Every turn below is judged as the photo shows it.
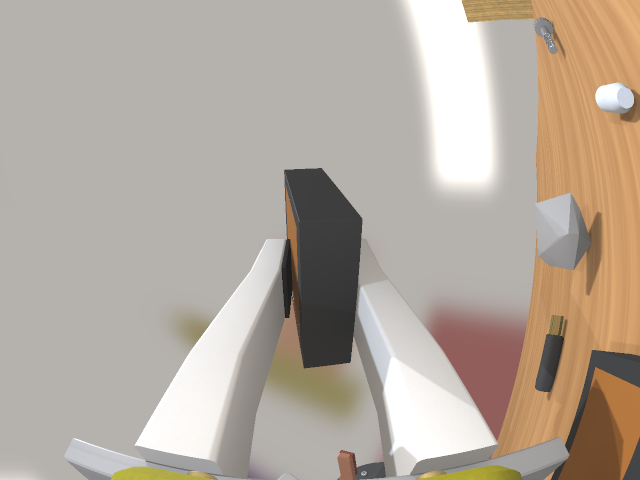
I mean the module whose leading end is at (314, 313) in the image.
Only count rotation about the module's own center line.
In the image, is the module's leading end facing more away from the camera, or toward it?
Away

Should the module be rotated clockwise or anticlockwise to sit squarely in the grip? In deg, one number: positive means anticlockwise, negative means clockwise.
-9
